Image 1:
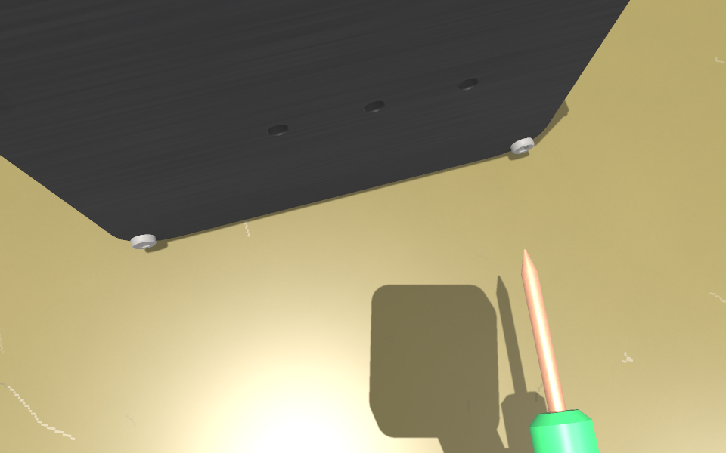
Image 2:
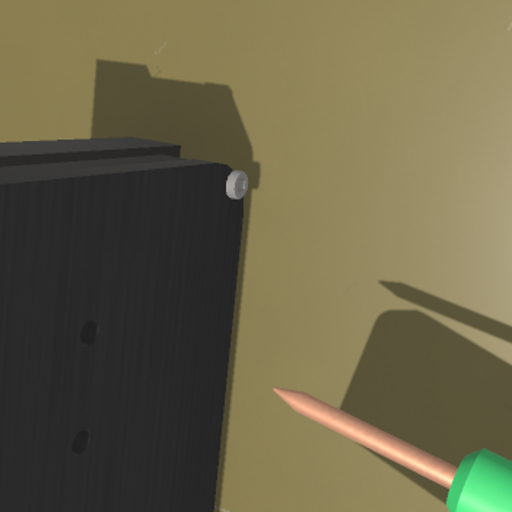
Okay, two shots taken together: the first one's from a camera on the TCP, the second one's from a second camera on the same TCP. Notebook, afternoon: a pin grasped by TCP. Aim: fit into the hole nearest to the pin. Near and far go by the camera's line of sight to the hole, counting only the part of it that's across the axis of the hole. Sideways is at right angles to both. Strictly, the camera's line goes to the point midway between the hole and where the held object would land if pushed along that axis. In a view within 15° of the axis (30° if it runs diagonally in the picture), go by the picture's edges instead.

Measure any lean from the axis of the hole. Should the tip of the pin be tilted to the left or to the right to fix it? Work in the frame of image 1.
The tip should be tilted to the left.
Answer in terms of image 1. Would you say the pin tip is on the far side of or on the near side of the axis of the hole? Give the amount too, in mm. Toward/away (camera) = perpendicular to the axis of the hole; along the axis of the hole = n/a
far side, 2 mm
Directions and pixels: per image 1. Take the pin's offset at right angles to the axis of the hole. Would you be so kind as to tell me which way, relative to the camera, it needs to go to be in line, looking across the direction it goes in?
Toward the camera
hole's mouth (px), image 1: [468, 84]
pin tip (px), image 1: [524, 249]
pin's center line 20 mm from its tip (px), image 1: [544, 345]
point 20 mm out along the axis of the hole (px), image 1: [497, 164]
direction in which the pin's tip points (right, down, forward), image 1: [-0.12, -0.95, 0.29]
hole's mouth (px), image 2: [90, 332]
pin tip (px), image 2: [273, 388]
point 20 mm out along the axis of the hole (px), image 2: [174, 361]
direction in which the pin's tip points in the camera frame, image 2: [-0.84, -0.29, 0.45]
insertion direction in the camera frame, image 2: [-0.87, -0.15, 0.48]
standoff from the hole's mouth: 39 mm
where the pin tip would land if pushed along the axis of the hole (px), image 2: [98, 330]
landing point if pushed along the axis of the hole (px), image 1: [466, 89]
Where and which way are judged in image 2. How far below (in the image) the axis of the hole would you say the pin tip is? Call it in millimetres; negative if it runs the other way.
-1
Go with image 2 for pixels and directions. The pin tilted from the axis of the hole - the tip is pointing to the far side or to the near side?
near side
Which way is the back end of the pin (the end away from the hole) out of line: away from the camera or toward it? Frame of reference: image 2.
Away from the camera
